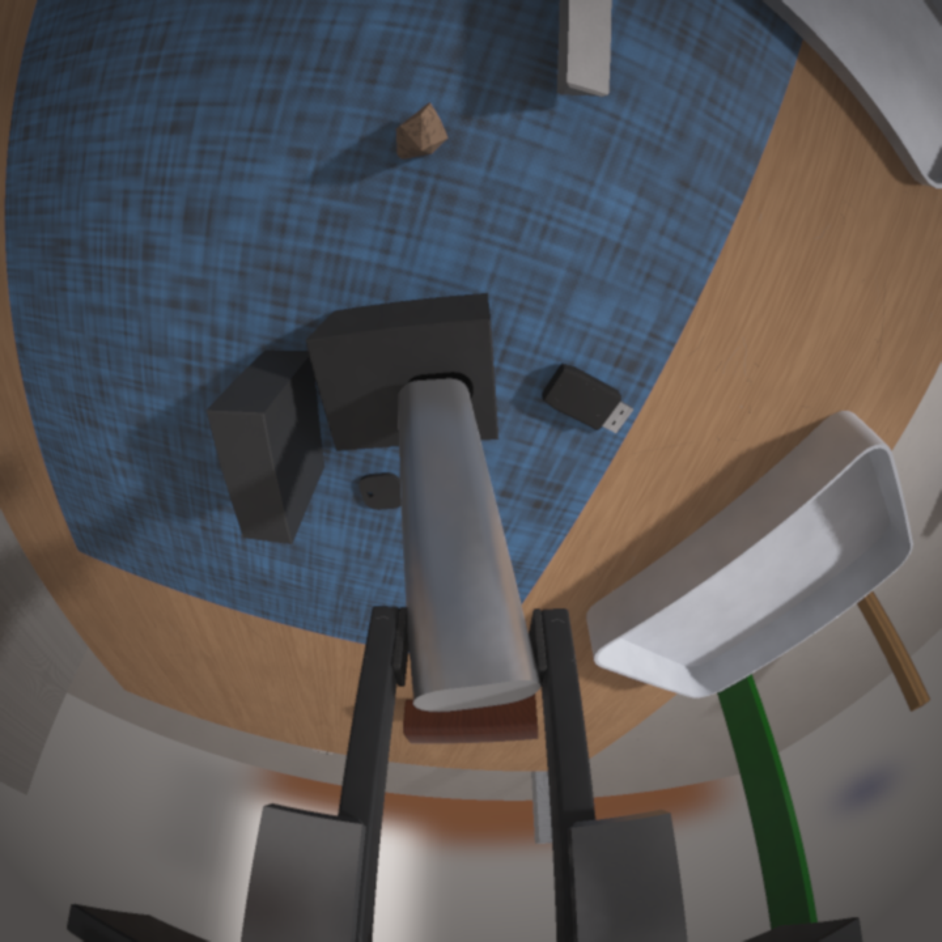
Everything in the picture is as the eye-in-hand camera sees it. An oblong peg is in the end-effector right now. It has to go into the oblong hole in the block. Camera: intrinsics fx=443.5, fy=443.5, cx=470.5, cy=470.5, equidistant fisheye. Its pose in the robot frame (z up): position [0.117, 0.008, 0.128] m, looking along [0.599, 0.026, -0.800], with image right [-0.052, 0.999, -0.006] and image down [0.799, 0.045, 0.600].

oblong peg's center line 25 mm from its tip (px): (439, 442)
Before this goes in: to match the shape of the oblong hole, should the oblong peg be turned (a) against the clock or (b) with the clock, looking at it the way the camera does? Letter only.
a
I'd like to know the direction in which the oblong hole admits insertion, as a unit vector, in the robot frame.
[0.00, 0.00, -1.00]
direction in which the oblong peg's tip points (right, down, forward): [-0.14, -0.67, 0.73]
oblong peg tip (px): (433, 396)
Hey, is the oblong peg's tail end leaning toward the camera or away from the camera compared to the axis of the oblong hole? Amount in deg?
4° away
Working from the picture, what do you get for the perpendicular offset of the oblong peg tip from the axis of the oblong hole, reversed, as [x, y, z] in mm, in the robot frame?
[-0.2, 1.6, 0.0]
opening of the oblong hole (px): (439, 390)
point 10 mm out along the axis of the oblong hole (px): (436, 404)
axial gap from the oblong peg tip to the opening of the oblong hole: 4.2 mm
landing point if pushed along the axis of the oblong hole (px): (434, 391)
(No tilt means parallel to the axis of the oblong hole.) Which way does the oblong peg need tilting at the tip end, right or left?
Right
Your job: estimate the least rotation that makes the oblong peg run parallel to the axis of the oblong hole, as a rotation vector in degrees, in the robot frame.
[9, -5, 0]
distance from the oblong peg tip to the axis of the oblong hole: 1.6 mm
